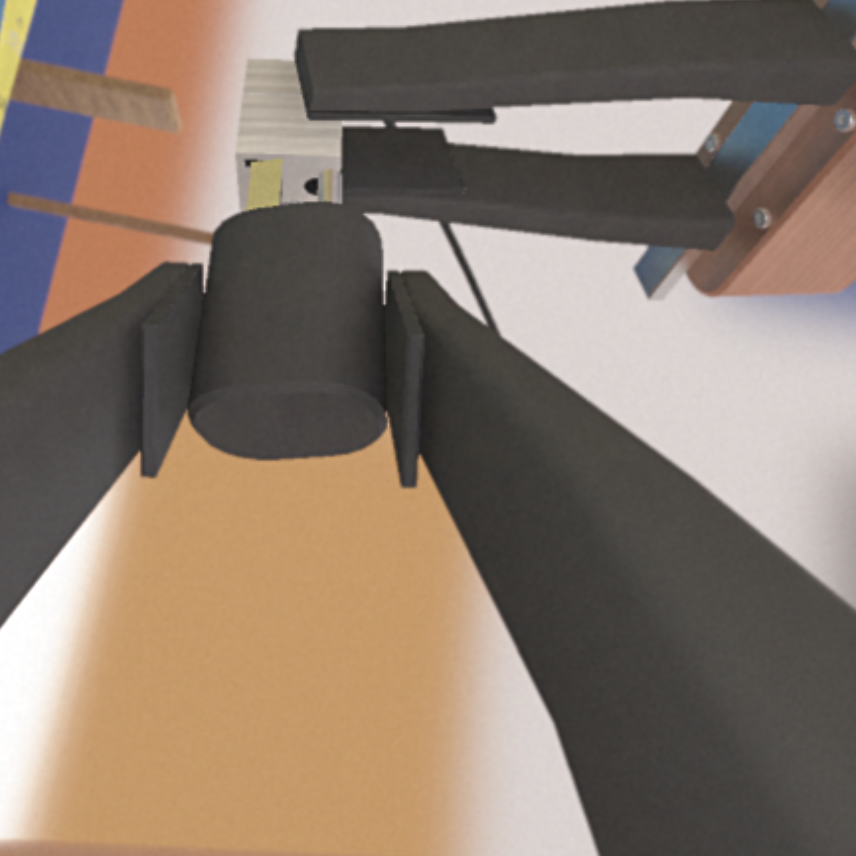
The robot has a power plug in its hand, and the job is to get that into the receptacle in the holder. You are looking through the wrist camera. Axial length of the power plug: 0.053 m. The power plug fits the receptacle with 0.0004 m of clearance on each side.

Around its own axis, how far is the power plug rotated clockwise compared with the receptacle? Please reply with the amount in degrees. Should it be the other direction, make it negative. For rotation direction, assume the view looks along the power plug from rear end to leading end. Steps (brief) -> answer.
Across its leading end, its midline runs from [262, 184] to [341, 174]
Matched to the receptacle, that would run from [260, 178] to [342, 180]
So it's rolled about 14° counterclockwise
Answer: -14
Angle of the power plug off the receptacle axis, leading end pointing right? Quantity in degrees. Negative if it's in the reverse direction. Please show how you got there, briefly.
Leading end at [301, 179]
50 mm back along its center line: [288, 409]
If it were straight, that would be at [288, 409]
The difference has a component of 0.0 px left
At about 6.21 px/mm, that's 0.0 / 6.21 = 0.0 mm
Its rear end leans asin(0.0 / 50) = 0° that way
Answer: 0
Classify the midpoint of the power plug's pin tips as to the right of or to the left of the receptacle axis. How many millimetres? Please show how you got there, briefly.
Leading end at [301, 179], receptacle at [288, 185]
Gap along the axis ≈ 2.0 mm
Pushed straight in, it lands at [301, 172]
Its miss has a component of 12.5 px right
Scale that way ≈ 4.94 px/mm
Offset = 12.5 / 4.94 = 2.5 mm
Answer: 2.5 mm right
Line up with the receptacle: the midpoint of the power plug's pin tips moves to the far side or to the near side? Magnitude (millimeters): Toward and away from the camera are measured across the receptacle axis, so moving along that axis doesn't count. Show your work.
Leading end at [301, 179], receptacle at [288, 185]
Gap along the axis ≈ 2.0 mm
Pushed straight in, it lands at [301, 172]
Its miss has a component of 14.5 px to the near side
Scale that way ≈ 3.32 px/mm
Offset = 14.5 / 3.32 = 4.4 mm
Answer: 4.4 mm to the far side
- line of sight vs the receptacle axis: 48°
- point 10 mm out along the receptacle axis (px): [285, 223]
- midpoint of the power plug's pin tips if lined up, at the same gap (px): [288, 193]
